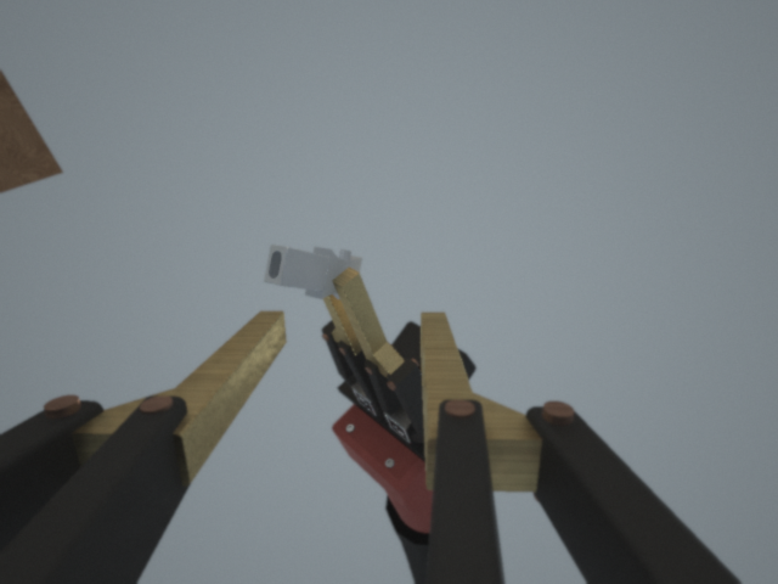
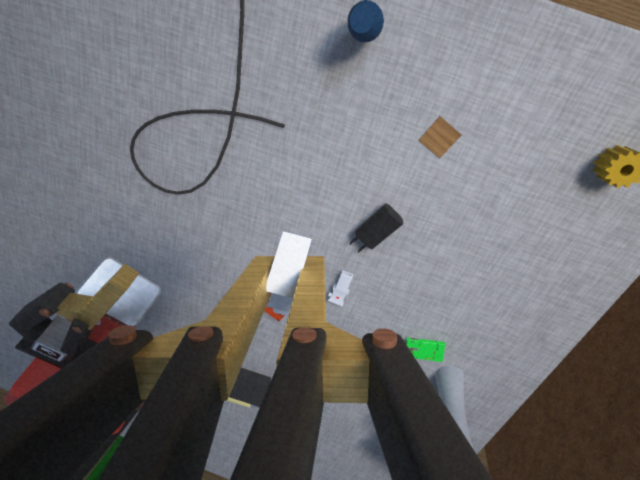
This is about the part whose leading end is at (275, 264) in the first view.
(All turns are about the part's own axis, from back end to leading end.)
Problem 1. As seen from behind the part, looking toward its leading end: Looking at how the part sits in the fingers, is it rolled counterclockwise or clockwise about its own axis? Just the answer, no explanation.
Clockwise
